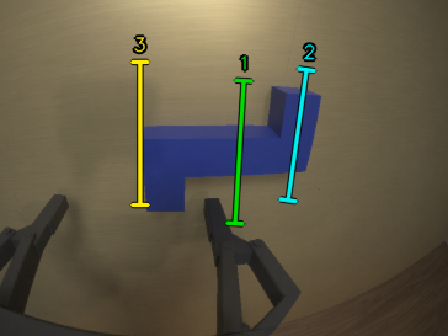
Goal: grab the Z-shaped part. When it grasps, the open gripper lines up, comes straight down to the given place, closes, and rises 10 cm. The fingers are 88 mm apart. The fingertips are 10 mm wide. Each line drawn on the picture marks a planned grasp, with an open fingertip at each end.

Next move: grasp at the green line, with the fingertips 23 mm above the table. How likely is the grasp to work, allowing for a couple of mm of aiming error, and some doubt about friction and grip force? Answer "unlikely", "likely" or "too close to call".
unlikely
